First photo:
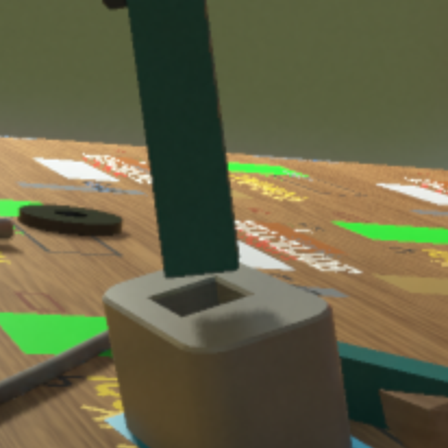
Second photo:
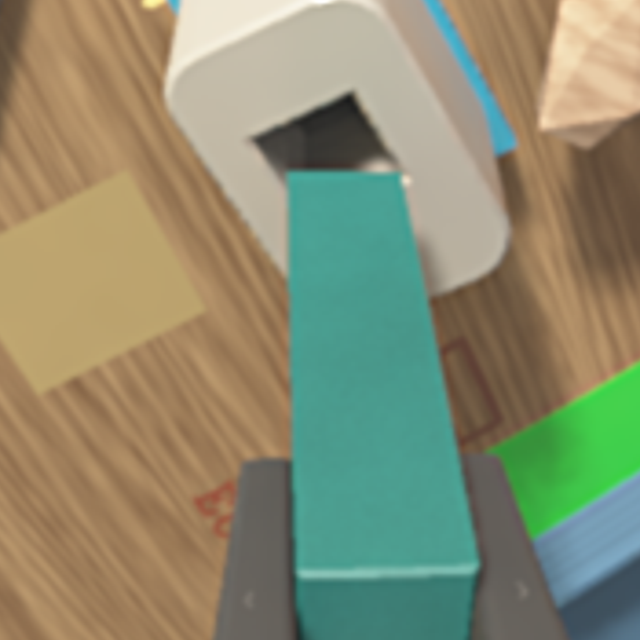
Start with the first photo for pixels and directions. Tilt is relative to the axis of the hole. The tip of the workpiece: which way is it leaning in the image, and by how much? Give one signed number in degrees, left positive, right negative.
2°
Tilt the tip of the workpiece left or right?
Right
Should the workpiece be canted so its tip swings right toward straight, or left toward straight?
Right
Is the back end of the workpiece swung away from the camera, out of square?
Yes
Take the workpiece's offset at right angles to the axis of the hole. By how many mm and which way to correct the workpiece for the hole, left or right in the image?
1.9 mm left
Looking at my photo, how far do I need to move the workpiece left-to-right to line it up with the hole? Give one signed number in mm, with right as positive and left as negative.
-1.9 mm
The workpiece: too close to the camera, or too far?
Too close
